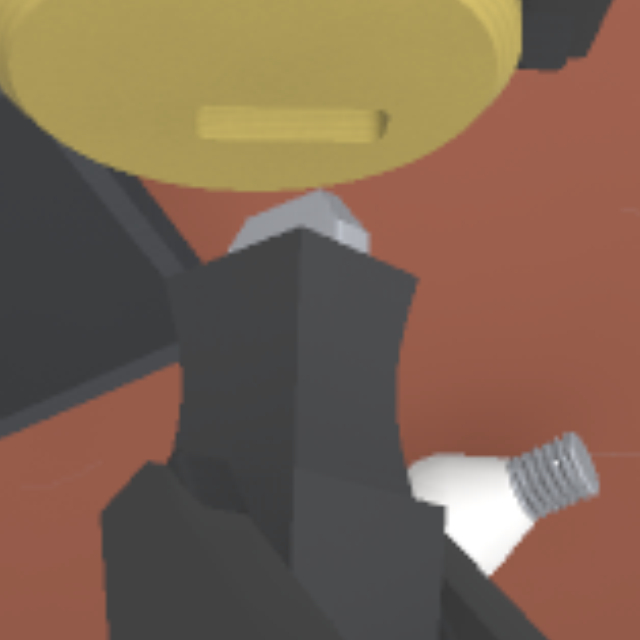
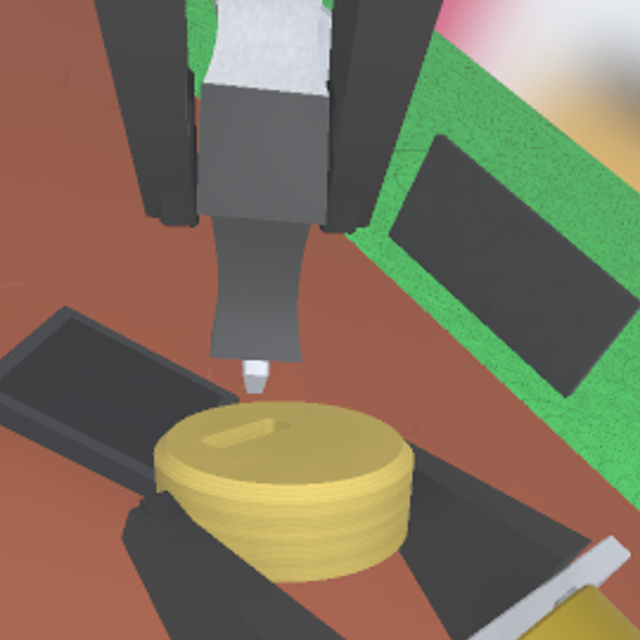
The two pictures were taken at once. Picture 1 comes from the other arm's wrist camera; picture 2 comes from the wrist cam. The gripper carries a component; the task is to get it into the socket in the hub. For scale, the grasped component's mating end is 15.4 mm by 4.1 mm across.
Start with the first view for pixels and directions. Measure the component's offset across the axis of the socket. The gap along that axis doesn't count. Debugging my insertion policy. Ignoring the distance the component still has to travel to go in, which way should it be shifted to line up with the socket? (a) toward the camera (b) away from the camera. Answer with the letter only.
b
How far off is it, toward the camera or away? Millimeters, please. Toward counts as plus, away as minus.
+1.7 mm
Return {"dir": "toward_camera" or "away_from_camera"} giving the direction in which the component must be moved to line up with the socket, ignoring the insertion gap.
{"dir": "away_from_camera"}
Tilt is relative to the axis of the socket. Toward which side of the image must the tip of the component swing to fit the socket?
Left
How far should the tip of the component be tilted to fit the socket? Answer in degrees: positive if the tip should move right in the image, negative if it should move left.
-3°
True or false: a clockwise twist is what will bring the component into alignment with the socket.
True
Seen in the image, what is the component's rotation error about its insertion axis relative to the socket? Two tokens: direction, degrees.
anticlockwise 49
